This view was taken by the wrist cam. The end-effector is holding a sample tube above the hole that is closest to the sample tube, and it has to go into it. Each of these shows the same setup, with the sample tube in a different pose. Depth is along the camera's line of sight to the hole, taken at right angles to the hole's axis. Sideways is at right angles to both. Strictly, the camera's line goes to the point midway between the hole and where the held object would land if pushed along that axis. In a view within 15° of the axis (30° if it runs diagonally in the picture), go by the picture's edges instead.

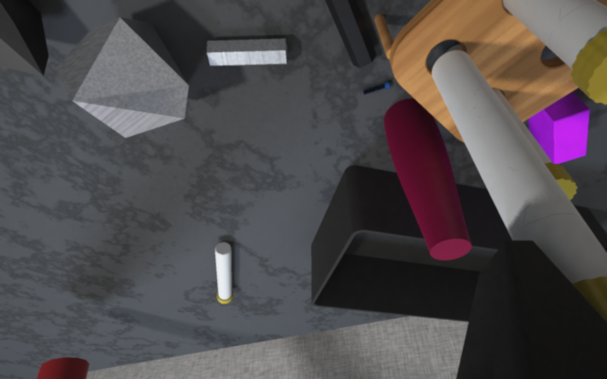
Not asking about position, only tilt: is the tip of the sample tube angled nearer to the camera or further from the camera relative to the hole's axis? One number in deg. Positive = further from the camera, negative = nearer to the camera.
0.0
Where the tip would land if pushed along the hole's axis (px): [445, 58]
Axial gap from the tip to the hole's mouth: 8 mm

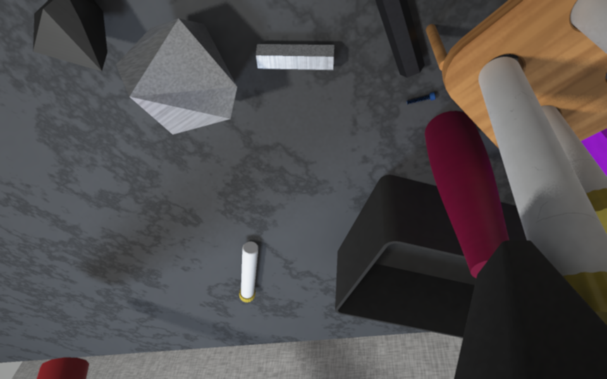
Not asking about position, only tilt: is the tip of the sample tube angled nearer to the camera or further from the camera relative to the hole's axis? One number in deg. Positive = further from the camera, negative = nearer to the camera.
4.7
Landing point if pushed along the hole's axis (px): [498, 73]
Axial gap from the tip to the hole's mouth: 1 mm

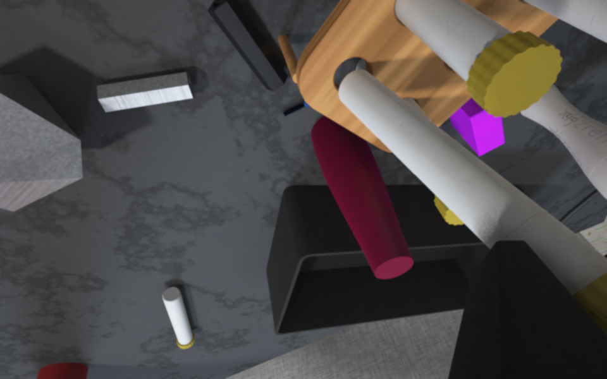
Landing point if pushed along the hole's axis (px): [350, 81]
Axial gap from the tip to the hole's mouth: 4 mm
